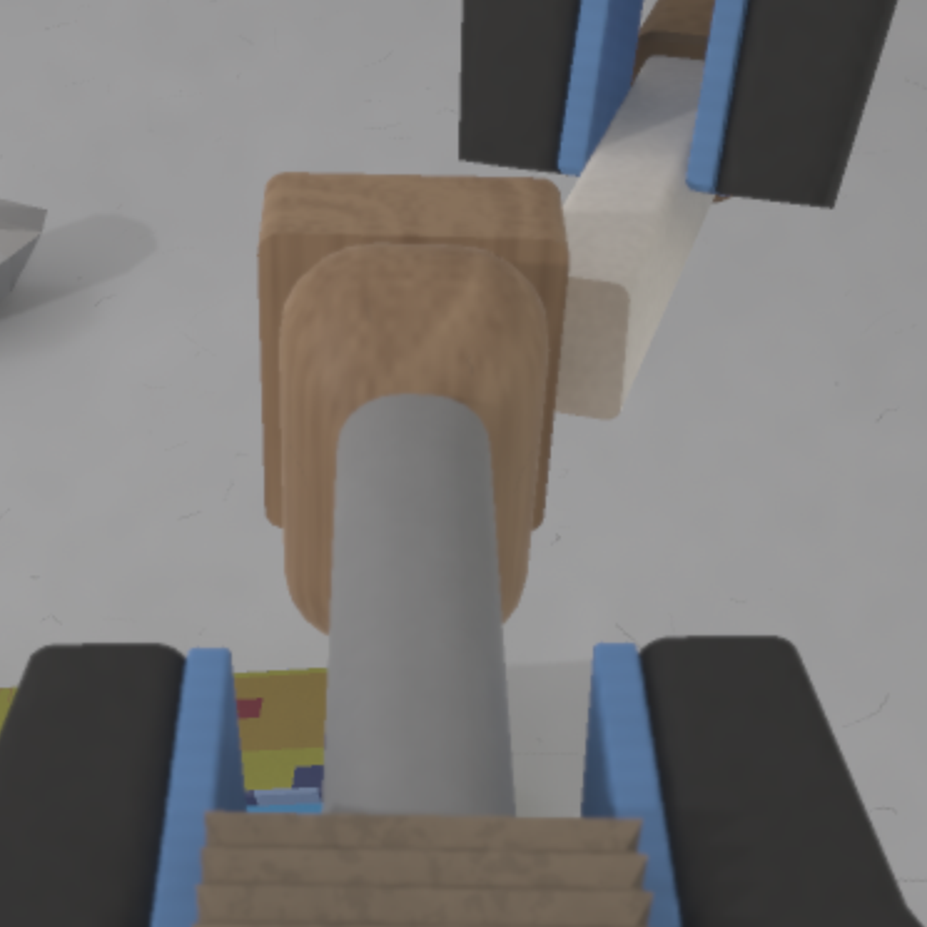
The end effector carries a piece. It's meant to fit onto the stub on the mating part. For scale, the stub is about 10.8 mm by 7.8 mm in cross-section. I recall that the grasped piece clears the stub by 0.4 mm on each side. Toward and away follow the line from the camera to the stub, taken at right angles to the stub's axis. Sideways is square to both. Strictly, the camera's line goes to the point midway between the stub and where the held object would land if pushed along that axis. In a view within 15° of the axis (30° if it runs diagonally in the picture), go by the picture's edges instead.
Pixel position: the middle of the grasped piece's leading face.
x=408, y=325

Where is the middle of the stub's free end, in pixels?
x=571, y=347

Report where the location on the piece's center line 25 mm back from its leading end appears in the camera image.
x=410, y=541

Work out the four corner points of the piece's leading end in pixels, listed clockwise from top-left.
x=264, y=169, x=562, y=176, x=535, y=463, x=271, y=458

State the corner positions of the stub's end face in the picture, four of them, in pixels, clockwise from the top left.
x=520, y=269, x=631, y=285, x=619, y=422, x=515, y=405

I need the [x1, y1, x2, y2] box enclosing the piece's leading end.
[264, 169, 562, 463]

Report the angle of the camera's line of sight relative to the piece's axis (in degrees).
30

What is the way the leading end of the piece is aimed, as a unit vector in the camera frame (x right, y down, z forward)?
[0.00, -0.68, 0.74]

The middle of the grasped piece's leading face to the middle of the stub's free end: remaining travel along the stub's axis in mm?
3.1 mm

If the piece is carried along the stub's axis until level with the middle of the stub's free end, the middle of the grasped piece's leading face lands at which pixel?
x=421, y=304

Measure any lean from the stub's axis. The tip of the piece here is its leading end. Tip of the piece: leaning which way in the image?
Left

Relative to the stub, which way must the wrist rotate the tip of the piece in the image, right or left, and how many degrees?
Right, 17 degrees

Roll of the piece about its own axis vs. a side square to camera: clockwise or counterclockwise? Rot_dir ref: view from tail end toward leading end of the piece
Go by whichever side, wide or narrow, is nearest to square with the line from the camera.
clockwise

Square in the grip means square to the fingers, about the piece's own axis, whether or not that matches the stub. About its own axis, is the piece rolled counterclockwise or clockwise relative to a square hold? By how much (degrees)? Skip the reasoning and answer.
2° clockwise

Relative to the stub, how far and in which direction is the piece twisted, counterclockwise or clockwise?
It's twisted 2° clockwise.
